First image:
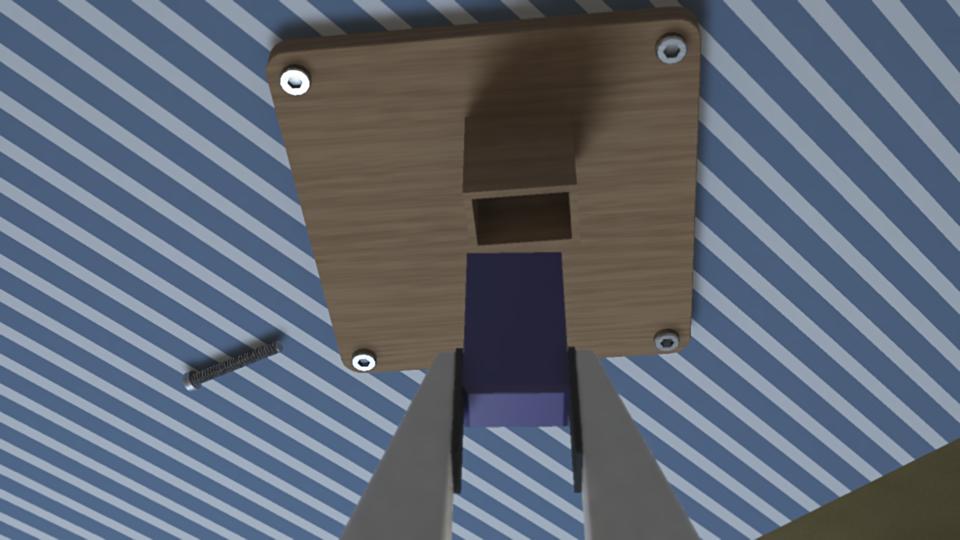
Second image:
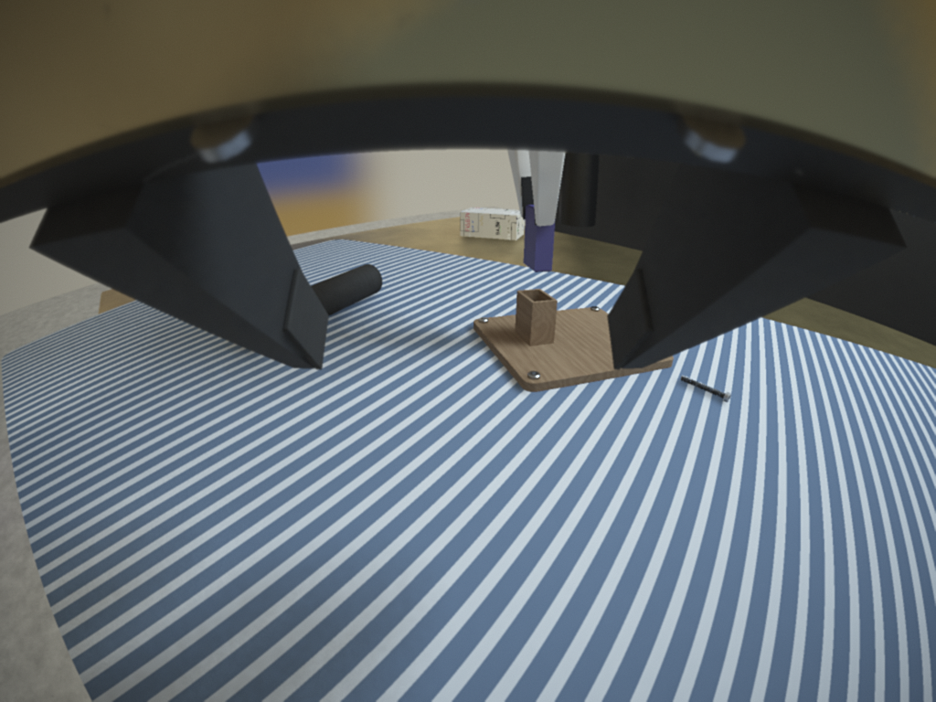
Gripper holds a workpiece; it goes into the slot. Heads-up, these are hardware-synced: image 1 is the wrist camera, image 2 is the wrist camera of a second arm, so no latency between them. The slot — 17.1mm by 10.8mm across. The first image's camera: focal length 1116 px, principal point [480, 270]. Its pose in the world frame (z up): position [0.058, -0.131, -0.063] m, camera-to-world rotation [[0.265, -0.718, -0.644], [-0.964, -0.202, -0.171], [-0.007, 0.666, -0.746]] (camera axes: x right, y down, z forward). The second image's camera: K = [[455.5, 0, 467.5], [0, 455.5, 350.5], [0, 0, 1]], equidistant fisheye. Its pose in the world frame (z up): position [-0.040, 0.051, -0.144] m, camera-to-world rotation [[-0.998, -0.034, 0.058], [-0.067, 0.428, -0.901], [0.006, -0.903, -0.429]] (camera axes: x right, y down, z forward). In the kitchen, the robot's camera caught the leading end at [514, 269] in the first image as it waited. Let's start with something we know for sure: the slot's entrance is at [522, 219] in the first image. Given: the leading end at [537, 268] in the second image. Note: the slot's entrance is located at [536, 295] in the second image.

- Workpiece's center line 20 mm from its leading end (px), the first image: [515, 356]
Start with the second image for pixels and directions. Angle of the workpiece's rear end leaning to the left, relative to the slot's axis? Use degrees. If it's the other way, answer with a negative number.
0
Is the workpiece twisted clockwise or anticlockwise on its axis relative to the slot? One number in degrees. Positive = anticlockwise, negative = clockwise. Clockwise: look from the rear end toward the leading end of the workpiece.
-4
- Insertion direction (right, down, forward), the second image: [-0.01, 0.90, 0.43]
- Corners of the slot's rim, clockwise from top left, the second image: [520, 291], [539, 289], [553, 299], [534, 301]
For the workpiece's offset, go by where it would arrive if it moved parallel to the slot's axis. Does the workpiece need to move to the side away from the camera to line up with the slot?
Yes
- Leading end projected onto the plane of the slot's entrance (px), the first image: [513, 213]
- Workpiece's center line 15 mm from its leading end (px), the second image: [538, 238]
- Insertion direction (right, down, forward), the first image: [0.01, -0.67, 0.75]
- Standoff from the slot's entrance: 15 mm
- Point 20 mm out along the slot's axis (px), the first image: [525, 296]
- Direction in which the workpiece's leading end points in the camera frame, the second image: [-0.01, 0.90, 0.43]
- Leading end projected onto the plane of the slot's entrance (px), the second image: [535, 296]
